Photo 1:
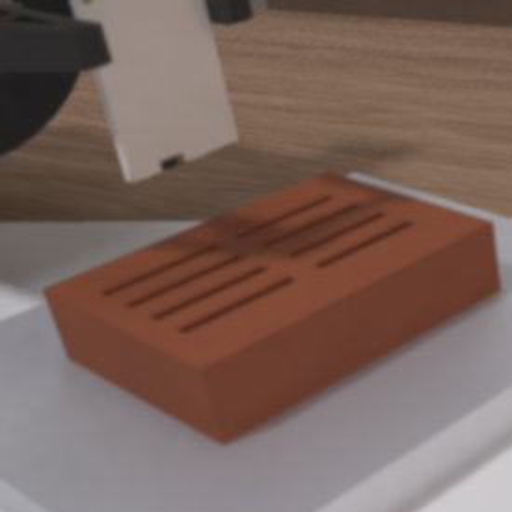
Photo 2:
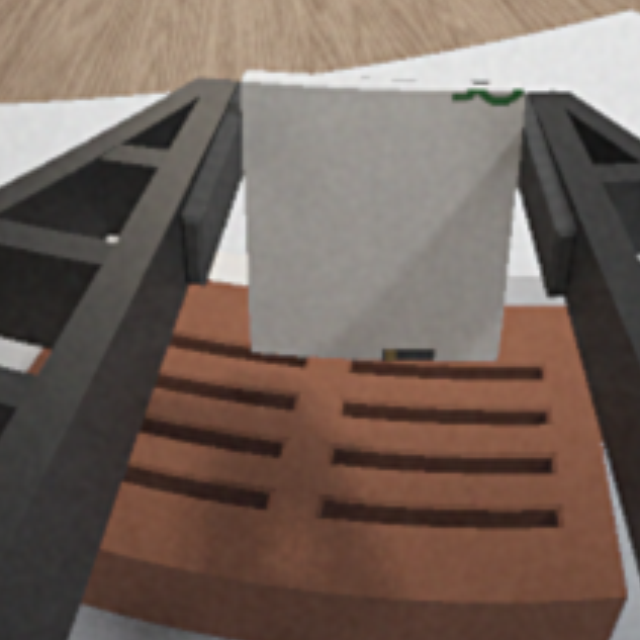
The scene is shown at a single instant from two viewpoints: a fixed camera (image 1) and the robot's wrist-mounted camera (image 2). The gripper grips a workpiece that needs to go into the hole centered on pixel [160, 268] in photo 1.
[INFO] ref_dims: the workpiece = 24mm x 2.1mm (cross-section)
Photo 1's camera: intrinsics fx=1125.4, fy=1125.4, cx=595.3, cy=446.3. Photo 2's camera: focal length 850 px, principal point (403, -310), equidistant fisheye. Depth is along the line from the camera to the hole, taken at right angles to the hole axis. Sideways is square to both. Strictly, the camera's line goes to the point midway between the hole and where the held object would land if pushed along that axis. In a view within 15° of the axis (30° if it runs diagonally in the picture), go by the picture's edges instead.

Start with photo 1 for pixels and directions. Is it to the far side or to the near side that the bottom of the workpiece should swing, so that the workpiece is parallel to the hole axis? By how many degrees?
0°
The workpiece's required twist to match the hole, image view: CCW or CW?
CW
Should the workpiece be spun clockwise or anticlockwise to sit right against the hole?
clockwise
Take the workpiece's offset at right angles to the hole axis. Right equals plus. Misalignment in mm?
9.7 mm
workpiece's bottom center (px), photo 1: (184, 160)
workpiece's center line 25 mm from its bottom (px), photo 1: (146, 21)
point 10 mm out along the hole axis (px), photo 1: (146, 220)
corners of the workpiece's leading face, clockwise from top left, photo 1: (126, 181), (231, 139), (238, 140), (133, 183)
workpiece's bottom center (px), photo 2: (374, 354)
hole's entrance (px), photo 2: (440, 515)
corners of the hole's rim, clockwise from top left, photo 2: (323, 497), (557, 507), (559, 525), (320, 515)
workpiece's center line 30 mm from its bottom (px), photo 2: (382, 103)
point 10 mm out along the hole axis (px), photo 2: (446, 462)
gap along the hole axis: 20.4 mm
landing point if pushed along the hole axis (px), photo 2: (370, 473)
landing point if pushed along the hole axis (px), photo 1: (212, 260)
